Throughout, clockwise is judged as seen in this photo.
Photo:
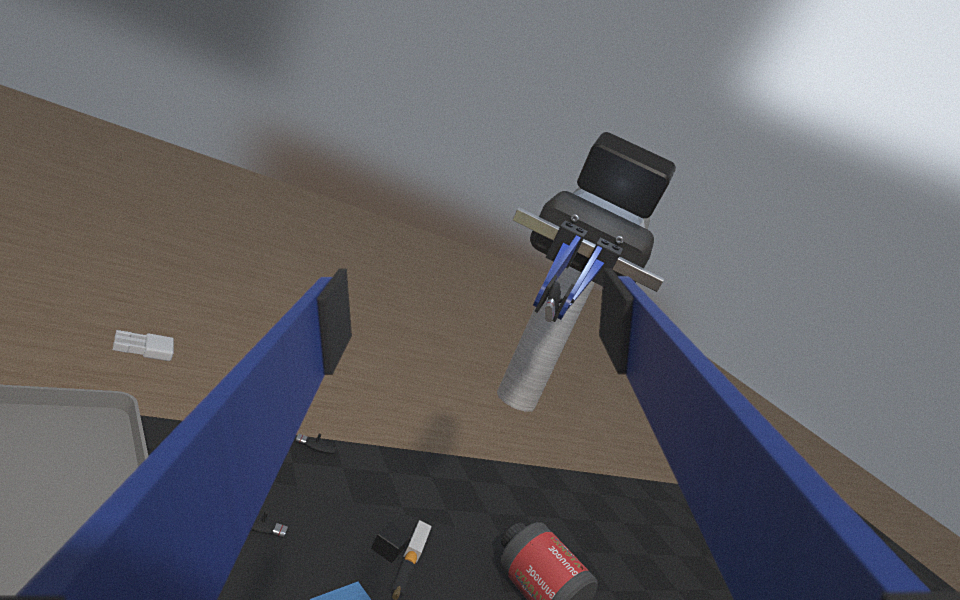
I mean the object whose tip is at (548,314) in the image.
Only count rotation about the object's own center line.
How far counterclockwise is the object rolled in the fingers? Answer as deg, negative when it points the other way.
26
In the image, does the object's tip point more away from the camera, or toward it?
Toward
